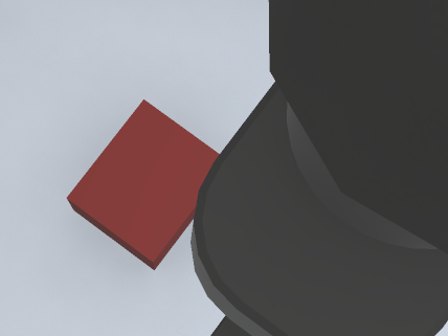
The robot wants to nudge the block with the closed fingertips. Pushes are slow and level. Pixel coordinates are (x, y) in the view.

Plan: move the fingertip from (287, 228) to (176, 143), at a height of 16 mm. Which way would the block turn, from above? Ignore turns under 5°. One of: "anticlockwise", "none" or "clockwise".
anticlockwise
